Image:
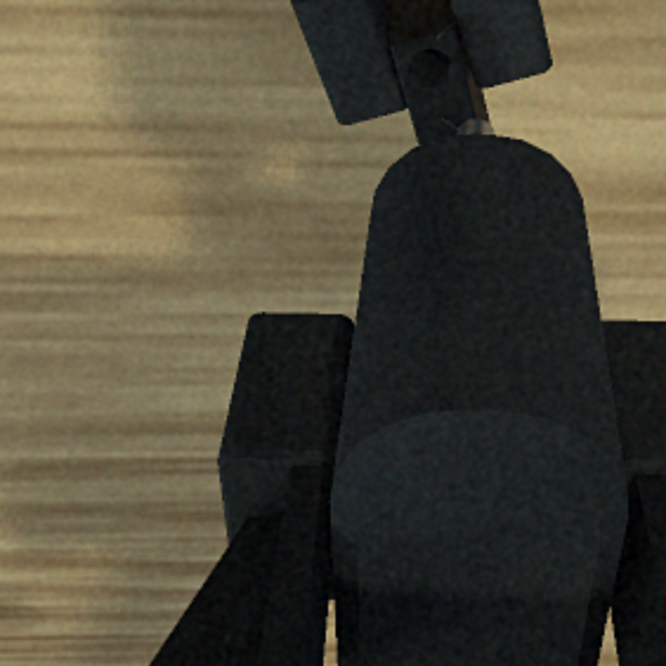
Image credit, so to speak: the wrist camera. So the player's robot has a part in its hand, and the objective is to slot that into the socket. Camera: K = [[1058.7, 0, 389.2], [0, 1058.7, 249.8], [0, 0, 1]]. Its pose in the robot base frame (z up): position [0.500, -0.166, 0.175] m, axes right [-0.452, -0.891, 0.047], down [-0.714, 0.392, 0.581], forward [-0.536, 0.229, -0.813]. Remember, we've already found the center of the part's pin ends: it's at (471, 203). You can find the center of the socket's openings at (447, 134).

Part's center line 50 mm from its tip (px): (471, 543)
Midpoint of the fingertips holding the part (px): (467, 388)
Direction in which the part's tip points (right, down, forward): [0.06, -0.58, 0.81]
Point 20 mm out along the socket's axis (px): (451, 226)
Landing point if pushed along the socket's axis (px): (468, 151)
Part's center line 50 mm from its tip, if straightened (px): (494, 551)
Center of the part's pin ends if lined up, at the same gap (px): (449, 185)
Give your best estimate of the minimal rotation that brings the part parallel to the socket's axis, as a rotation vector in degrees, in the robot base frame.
[2, -2, 0]
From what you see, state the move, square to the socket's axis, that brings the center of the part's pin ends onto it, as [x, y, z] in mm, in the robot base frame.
[3.5, 1.3, -0.1]
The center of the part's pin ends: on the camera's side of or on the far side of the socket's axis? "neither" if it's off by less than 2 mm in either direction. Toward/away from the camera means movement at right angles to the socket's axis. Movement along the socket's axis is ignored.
Far side
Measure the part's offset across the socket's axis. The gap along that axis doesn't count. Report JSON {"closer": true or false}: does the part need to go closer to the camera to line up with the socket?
{"closer": true}
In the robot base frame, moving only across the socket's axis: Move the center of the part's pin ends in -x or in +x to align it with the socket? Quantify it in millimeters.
+x, 3.5 mm
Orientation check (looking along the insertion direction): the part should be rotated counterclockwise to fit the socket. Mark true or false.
True
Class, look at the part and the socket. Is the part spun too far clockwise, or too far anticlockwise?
clockwise
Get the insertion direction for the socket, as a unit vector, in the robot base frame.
[-0.01, -0.07, -1.00]
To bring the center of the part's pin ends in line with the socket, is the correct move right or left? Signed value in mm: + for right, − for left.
-2.5
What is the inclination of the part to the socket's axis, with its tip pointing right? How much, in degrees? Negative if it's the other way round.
2
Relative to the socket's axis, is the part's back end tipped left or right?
Left
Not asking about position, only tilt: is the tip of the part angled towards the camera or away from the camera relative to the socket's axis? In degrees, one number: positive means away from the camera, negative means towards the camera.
1
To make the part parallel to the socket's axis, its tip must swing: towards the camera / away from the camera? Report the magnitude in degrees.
Towards, 1°
